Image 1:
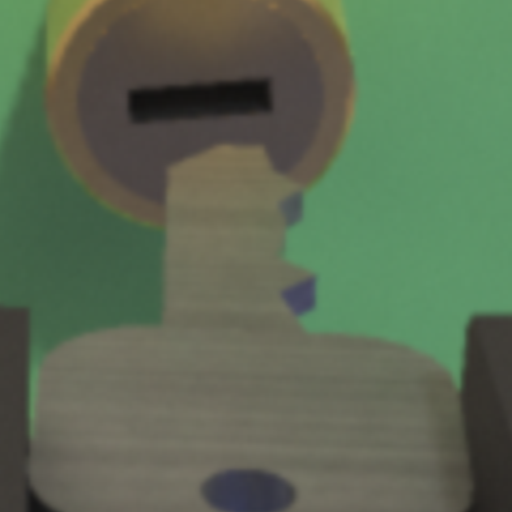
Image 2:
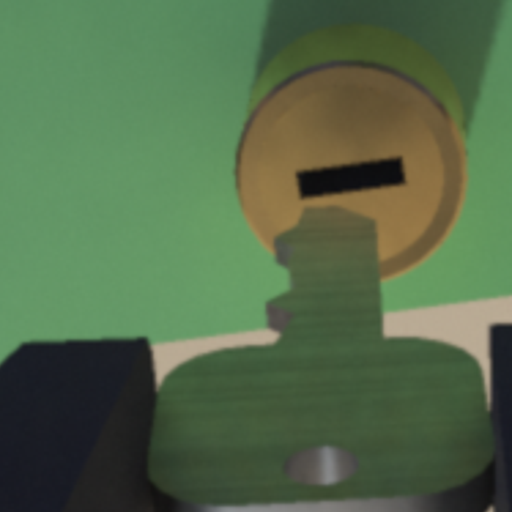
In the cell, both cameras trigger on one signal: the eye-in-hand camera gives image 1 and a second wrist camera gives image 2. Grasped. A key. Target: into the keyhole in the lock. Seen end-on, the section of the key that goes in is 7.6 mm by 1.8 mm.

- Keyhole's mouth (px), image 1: (200, 100)
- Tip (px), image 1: (240, 162)
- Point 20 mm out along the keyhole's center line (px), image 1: (215, 275)
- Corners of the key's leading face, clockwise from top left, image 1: (219, 145), (263, 147), (261, 178), (218, 177)
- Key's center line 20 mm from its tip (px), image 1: (243, 335)
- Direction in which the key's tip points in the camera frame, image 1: [0.12, -0.46, 0.88]
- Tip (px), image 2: (321, 218)
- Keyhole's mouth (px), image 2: (350, 177)
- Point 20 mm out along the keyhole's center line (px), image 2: (341, 278)
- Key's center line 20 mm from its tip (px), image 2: (322, 346)
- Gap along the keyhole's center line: 7.9 mm
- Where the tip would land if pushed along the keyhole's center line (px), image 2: (326, 181)
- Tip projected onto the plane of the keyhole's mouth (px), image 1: (233, 97)
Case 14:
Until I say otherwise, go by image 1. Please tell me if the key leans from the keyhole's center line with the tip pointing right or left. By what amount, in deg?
2° right
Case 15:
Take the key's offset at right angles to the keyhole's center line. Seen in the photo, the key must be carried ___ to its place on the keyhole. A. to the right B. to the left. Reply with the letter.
B
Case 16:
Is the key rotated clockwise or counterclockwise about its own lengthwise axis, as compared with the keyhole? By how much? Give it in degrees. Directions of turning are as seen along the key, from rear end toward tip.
6° clockwise
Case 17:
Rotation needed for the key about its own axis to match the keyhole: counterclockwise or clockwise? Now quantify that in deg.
6° counterclockwise
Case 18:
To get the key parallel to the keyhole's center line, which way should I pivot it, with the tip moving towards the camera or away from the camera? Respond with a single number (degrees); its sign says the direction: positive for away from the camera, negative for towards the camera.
-3
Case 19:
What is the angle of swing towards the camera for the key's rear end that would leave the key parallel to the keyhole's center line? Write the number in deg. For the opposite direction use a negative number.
-3
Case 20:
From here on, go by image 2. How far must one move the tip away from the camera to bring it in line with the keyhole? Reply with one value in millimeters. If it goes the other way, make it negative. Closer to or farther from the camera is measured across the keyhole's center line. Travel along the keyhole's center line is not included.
-0.5
